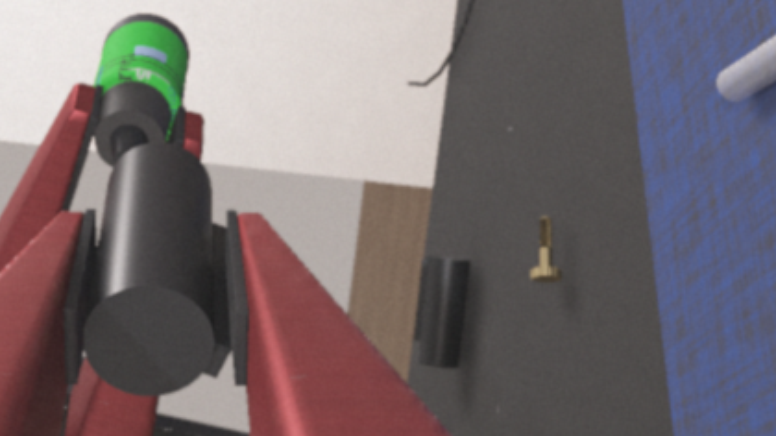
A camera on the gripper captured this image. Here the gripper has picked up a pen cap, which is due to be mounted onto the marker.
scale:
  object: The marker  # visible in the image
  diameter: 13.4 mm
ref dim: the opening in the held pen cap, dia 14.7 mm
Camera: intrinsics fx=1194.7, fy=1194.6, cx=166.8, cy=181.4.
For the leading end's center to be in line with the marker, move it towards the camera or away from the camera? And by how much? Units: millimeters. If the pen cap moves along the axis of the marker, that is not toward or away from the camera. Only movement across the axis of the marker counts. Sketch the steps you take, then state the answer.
Leading end at (159, 189), marker at (125, 161)
Gap along the axis ≈ 5.8 mm
Pushed straight on, it lands at (162, 172)
Its miss has a component of 4.8 px away from the camera
Scale that way ≈ 5.22 px/mm
Offset = 4.8 / 5.22 = 0.9 mm
Final answer: 0.9 mm towards
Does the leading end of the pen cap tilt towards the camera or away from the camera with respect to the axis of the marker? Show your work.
If it were straight, the pen cap would be seen about 31° from end-on
It's seen about 26° from end-on
Its tail end leans 31 - 26 = 5° towards the camera, so its leading end points away from the camera
Final answer: Away
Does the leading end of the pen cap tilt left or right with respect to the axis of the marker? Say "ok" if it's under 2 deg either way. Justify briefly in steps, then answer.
Leading end at (159, 189)
30 mm back along its center line: (152, 284)
If it were straight, that would be at (145, 296)
The difference has a component of 5.3 px right
At about 7.12 px/mm, that's 5.3 / 7.12 = 0.7 mm
Its tail end leans asin(0.7 / 30) = 1° that way, so its leading end points left
Final answer: ok
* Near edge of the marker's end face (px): (126, 150)
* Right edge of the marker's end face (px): (137, 163)
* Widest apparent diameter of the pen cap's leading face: 104 px
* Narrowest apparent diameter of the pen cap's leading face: 93 px
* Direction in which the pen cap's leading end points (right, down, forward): [0.03, -0.44, 0.90]
